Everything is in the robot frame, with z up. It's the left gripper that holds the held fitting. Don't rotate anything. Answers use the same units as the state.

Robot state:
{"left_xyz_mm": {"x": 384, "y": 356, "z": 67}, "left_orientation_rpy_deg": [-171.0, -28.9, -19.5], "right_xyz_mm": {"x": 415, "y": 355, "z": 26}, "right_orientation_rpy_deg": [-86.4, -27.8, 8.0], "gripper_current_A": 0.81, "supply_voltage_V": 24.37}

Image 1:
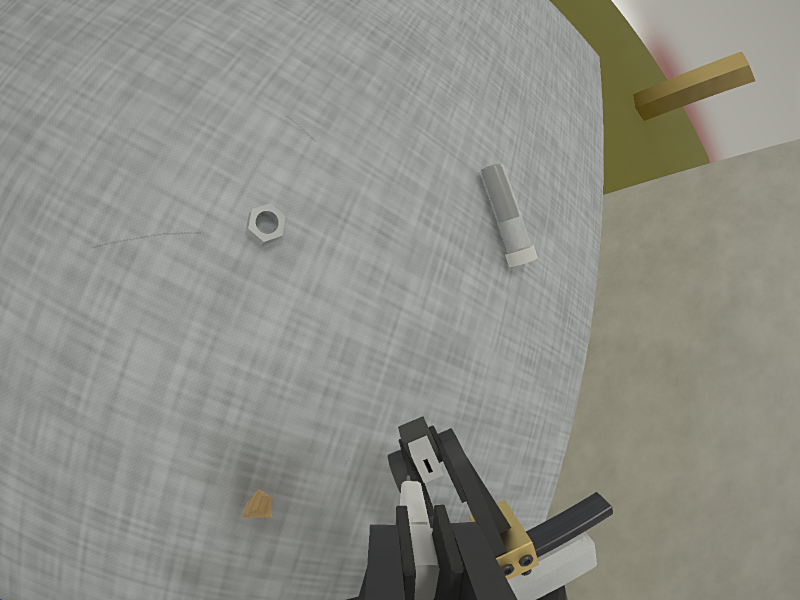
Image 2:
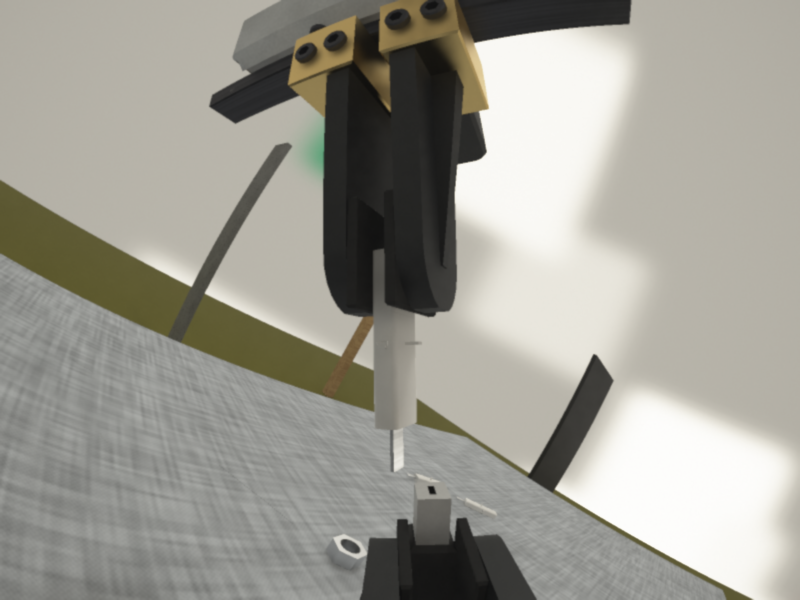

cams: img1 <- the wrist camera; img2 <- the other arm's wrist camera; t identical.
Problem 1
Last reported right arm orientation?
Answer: [-86.4, -27.8, 8.0]
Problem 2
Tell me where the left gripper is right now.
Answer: {"x": 384, "y": 356, "z": 67}
